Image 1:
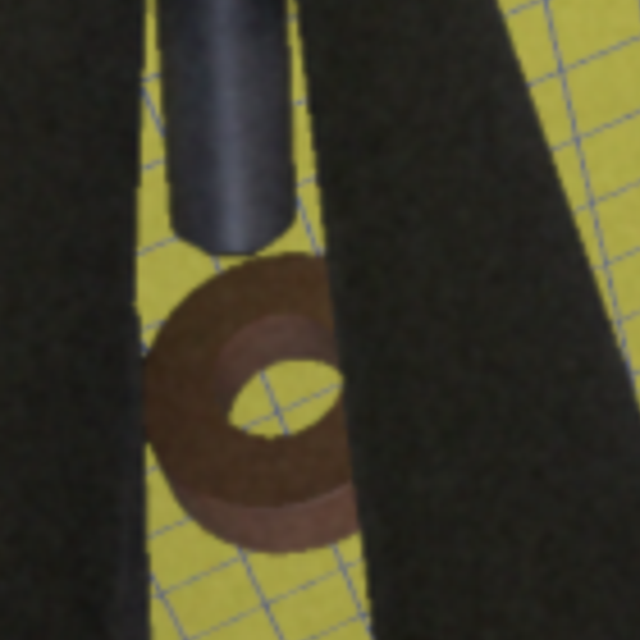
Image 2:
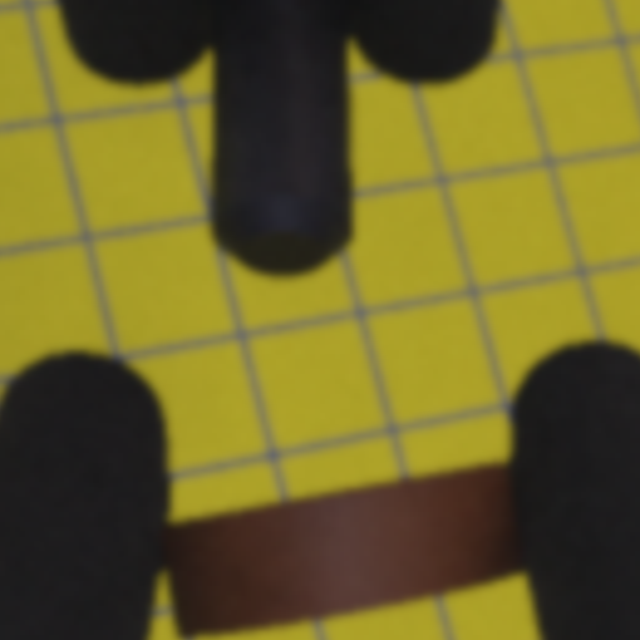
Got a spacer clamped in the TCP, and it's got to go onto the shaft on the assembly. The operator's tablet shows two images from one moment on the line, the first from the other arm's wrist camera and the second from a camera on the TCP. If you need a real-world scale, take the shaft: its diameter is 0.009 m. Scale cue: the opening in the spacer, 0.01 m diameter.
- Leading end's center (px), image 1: [278, 373]
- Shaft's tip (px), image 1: [234, 236]
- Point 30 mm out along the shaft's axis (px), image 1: [253, 576]
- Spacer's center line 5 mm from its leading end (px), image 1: [289, 406]
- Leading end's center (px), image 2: [332, 491]
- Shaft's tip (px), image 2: [283, 255]
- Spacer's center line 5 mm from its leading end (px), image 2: [347, 572]
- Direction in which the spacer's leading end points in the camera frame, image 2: [-0.18, -0.98, 0.01]
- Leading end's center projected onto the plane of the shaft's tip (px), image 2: [327, 282]
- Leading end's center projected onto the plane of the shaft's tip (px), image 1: [270, 206]

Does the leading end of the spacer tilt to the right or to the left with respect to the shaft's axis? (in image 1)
Left

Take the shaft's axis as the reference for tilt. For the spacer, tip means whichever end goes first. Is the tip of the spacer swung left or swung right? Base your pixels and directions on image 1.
It's swung left.

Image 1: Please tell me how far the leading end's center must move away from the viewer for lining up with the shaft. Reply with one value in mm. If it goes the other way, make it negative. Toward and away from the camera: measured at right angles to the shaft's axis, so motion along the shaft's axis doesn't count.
-3.6

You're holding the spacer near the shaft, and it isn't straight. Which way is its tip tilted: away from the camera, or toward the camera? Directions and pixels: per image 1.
toward
